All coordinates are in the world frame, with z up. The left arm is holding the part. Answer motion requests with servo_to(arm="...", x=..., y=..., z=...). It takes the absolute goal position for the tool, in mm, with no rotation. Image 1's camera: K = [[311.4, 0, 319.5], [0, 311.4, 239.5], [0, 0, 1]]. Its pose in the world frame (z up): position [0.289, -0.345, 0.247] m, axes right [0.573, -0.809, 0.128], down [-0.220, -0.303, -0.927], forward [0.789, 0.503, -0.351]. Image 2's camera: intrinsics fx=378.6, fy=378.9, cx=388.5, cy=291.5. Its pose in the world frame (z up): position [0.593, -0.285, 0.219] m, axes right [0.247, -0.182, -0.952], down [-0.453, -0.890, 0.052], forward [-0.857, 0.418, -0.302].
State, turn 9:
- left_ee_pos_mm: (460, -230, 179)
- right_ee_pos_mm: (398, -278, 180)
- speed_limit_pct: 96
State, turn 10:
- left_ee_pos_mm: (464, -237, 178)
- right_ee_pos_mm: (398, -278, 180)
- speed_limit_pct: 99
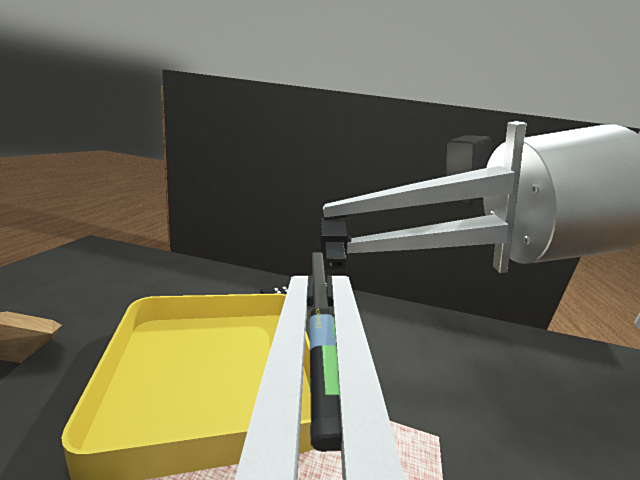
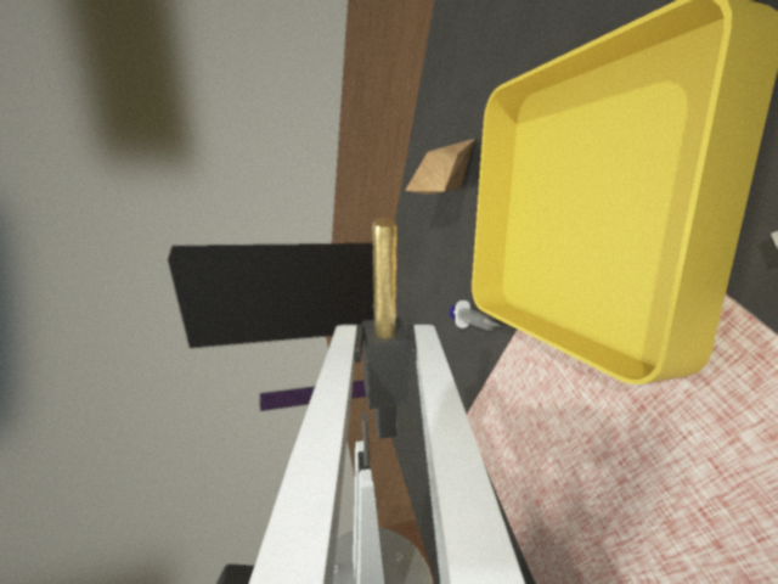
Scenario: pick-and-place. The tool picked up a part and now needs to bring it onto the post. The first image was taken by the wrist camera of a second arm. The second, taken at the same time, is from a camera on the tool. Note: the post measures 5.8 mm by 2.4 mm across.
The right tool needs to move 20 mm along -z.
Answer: servo_to(arm="right", x=398, y=-278, z=160)
